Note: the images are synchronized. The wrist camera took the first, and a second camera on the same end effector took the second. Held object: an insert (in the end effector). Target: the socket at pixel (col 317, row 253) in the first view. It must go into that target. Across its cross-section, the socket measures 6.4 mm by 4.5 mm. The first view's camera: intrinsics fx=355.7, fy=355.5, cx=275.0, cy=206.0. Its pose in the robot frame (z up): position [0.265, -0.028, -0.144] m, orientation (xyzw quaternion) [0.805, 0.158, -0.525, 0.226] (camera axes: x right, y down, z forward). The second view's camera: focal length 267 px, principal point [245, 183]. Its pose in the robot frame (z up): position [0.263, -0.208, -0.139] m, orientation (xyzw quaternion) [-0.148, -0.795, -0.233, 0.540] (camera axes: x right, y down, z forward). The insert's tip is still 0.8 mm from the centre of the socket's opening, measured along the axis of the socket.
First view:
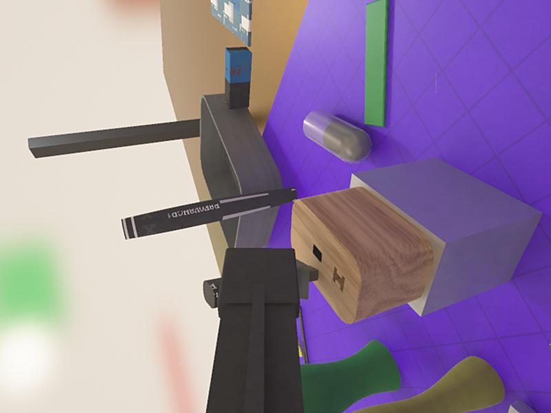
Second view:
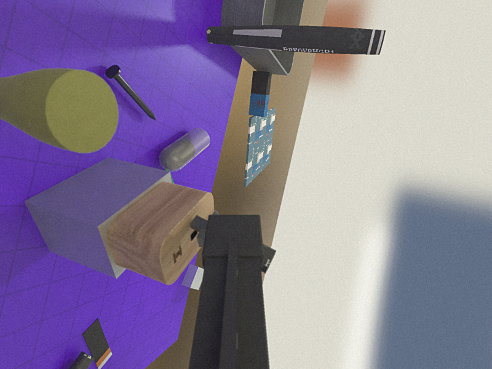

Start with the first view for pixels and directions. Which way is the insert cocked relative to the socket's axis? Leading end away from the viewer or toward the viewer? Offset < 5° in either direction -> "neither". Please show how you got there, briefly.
Leading end at [313, 272]
30 mm back along its center line: [243, 287]
If it were straight, that would be at [239, 294]
The difference has a component of 3.2 px toward the viewer
At about 0.59 px/mm, that's 3.2 / 0.59 = 5.4 mm
Its back end leans asin(5.4 / 30) = 10° that way, so its leading end points away from the viewer
Final answer: away
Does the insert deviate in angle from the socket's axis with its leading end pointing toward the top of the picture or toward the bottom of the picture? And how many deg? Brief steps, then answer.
Leading end at [313, 272]
30 mm back along its center line: [243, 287]
If it were straight, that would be at [239, 294]
The difference has a component of 6.6 px toward the top of the picture
At about 2.91 px/mm, that's 6.6 / 2.91 = 2.3 mm
Its back end leans asin(2.3 / 30) = 4° that way, so its leading end points toward the bottom of the picture
Final answer: 4° down
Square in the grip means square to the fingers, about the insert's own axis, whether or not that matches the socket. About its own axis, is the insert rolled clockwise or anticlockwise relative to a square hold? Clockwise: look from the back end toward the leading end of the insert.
anticlockwise
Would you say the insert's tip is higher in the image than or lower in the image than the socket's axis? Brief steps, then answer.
Leading end at [313, 272], socket at [317, 253]
Gap along the axis ≈ 0.8 mm
Pushed straight in, it lands at [315, 272]
Its miss has a component of 17.6 px toward the bottom of the picture
Scale that way ≈ 2.68 px/mm
Offset = 17.6 / 2.68 = 6.6 mm
Final answer: lower
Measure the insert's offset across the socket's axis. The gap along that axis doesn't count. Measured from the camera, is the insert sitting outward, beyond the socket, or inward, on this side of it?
Outward
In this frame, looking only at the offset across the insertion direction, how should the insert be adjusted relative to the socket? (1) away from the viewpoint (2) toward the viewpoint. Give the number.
2
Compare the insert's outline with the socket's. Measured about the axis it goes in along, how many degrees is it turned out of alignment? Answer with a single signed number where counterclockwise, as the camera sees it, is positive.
+19 degrees
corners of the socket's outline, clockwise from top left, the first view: [313, 243], [322, 253], [321, 263], [312, 252]
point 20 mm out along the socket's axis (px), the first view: [267, 267]
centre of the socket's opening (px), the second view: [194, 234]
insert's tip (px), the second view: [193, 221]
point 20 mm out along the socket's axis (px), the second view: [229, 245]
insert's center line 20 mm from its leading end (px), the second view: [228, 239]
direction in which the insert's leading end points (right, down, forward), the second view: [-0.88, -0.40, 0.26]
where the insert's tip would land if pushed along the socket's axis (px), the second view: [192, 221]
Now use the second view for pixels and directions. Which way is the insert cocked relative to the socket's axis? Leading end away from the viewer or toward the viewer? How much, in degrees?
5° toward
